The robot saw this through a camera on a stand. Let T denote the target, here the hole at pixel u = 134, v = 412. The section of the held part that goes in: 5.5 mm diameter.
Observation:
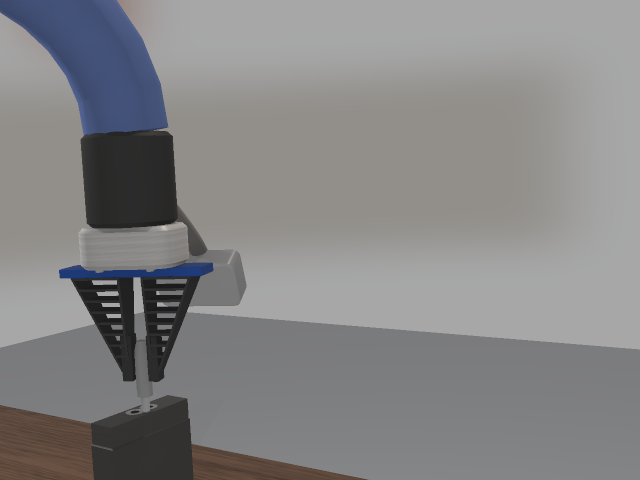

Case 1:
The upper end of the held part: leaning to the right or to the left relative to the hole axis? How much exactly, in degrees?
0 degrees
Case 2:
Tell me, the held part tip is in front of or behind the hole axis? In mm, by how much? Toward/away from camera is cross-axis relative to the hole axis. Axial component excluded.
Unclear from this view: probably between 7.0 mm in front and 3.0 mm behind. A closer look or another angle would help.
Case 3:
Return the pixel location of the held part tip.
(146, 411)
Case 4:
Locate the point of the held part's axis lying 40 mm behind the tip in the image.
(142, 351)
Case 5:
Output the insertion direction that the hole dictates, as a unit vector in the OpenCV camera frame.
[0.05, 0.99, 0.09]
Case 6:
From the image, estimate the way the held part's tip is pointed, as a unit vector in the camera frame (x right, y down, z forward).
[0.04, 1.00, 0.08]
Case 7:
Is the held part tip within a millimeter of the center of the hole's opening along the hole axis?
Yes
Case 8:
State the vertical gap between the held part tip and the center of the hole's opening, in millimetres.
0.2 mm
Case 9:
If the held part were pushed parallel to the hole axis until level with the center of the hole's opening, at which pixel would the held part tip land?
(146, 412)
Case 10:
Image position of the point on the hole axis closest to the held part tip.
(134, 411)
